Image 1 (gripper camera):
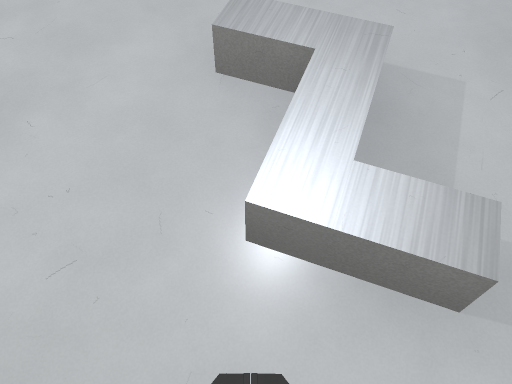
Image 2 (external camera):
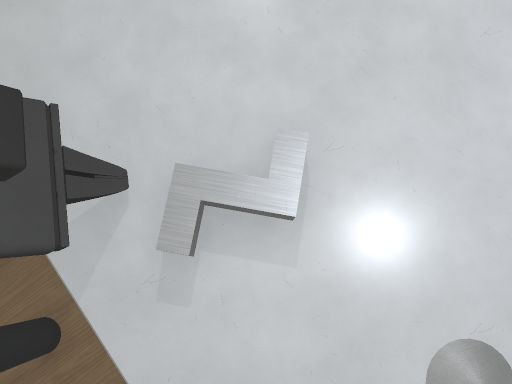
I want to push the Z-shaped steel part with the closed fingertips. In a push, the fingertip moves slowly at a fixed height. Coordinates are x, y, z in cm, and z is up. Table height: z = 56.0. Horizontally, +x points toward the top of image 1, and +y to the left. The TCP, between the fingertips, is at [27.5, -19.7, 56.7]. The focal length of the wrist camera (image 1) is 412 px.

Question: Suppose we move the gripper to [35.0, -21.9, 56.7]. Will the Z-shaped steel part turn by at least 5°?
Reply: No.
